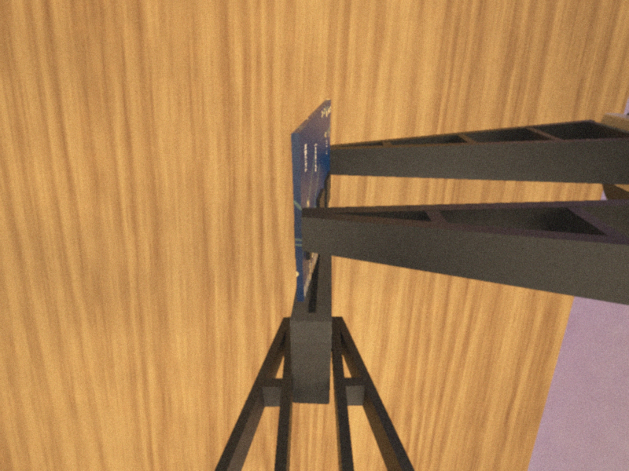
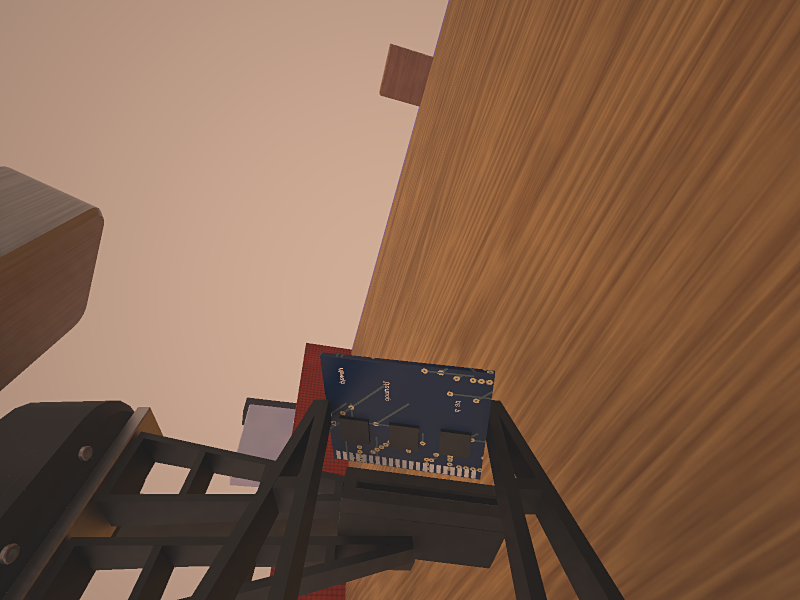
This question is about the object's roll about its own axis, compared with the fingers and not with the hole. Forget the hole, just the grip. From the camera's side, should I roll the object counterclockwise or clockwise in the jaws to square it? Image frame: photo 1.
counterclockwise
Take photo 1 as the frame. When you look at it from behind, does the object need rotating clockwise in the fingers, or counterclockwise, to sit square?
counterclockwise
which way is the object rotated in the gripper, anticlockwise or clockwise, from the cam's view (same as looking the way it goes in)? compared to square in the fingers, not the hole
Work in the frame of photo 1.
clockwise
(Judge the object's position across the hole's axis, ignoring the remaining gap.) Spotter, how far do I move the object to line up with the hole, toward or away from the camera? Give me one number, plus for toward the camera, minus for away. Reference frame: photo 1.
-9 mm
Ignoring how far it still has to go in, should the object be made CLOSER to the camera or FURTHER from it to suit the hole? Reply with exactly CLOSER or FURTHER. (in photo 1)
FURTHER
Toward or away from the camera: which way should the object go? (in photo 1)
Away from the camera
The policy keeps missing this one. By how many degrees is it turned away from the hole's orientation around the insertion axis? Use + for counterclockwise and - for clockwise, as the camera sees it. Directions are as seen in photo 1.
-7°
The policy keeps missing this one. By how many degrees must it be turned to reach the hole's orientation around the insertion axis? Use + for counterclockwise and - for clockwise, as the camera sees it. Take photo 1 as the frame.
7°
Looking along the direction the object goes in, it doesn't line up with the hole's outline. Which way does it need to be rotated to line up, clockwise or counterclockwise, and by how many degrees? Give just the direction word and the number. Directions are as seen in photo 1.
counterclockwise 7
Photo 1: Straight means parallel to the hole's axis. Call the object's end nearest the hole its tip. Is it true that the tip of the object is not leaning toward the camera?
Yes
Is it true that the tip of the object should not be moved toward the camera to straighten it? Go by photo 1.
No
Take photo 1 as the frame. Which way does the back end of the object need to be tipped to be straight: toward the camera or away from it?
The back end needs to be tipped away from the camera.
